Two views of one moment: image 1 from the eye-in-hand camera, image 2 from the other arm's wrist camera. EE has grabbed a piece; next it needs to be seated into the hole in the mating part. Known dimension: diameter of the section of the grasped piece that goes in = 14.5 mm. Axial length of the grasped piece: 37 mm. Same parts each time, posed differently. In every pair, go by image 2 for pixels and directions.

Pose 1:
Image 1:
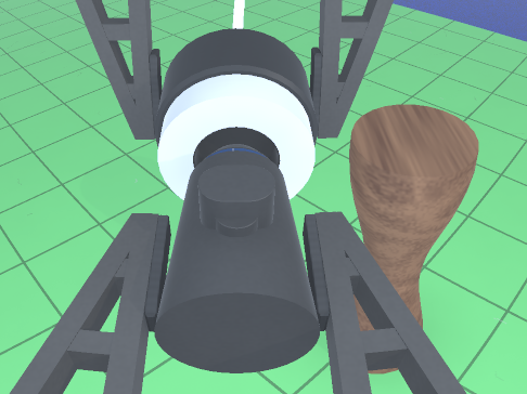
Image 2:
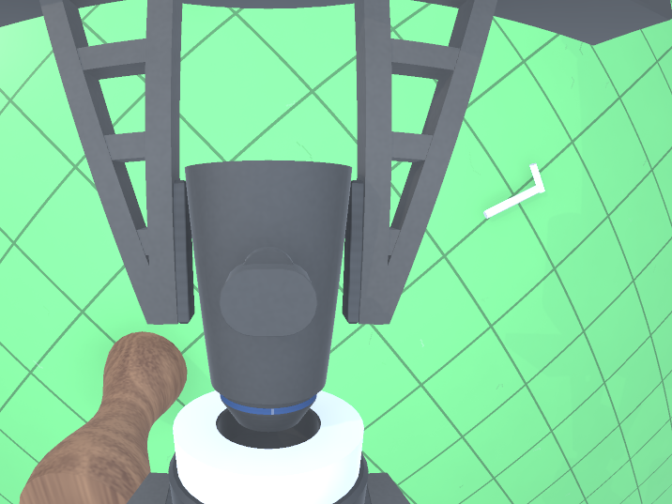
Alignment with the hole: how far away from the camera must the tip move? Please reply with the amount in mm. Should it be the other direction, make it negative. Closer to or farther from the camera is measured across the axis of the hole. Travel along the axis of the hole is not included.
0.0
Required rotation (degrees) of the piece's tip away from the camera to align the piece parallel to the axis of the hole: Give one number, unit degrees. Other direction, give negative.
0
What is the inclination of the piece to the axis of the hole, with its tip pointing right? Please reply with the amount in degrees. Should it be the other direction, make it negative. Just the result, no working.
0
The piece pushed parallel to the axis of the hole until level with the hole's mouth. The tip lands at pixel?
(268,421)
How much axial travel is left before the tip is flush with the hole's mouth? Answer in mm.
0.9 mm

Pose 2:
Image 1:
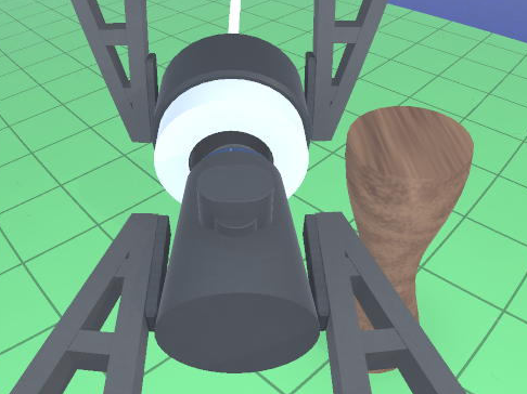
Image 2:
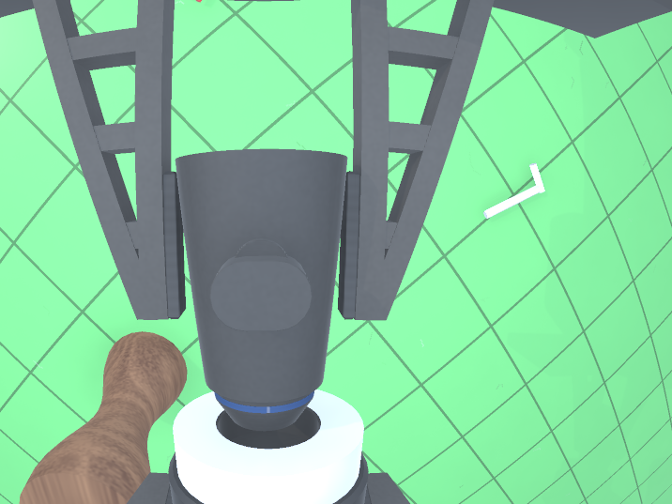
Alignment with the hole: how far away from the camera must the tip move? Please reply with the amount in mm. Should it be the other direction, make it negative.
1.7
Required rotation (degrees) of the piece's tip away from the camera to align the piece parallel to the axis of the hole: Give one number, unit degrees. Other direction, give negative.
0
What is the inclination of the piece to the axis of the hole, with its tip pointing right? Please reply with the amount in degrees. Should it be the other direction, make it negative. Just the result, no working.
1
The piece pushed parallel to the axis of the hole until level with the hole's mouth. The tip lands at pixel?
(264,426)
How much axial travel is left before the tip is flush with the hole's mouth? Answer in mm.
2.1 mm
